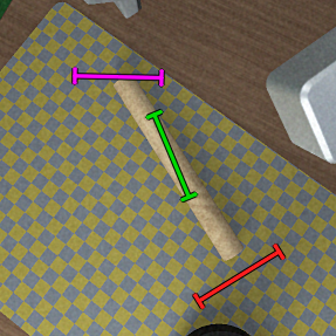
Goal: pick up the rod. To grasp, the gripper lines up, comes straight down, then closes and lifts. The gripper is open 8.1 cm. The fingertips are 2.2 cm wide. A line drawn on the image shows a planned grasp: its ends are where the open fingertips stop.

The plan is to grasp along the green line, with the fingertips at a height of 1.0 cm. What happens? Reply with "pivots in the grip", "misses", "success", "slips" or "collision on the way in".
collision on the way in
